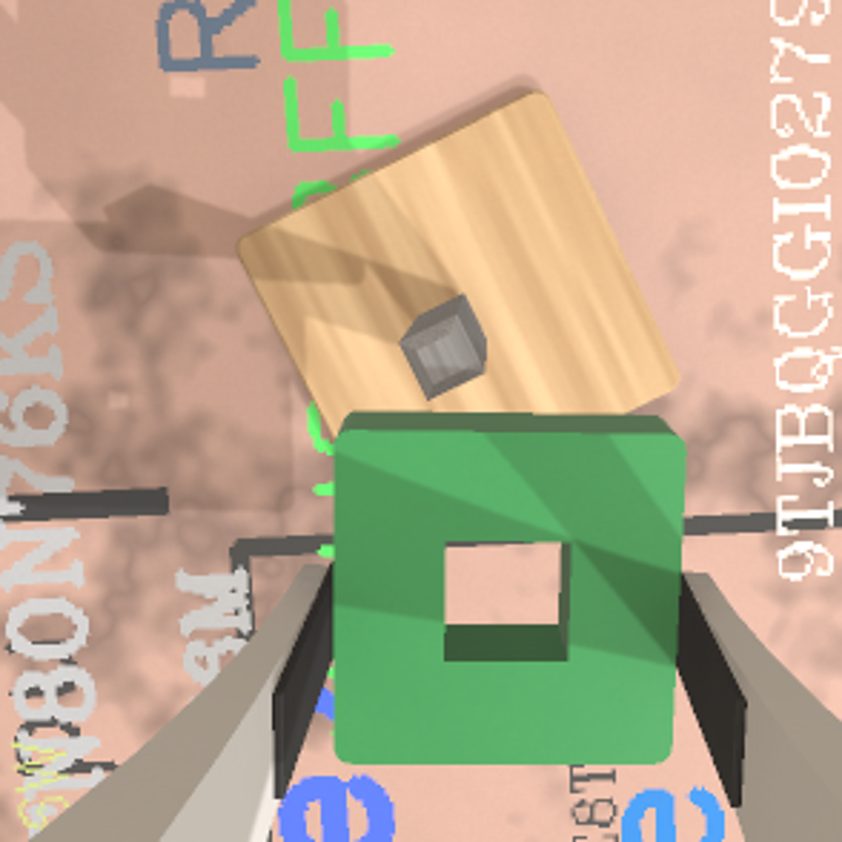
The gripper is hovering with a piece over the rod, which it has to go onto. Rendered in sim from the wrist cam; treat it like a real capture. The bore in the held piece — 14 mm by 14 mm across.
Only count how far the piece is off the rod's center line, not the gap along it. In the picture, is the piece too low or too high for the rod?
It's too low in the picture.
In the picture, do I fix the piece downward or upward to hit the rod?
Fix it upward in the picture.
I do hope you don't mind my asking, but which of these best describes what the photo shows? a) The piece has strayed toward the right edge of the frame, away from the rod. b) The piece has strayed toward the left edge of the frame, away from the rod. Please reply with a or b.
a
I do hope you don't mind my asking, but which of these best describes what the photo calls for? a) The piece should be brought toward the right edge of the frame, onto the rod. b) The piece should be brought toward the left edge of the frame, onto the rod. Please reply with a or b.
b
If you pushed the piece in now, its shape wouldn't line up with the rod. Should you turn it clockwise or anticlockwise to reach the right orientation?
Turn it anticlockwise.
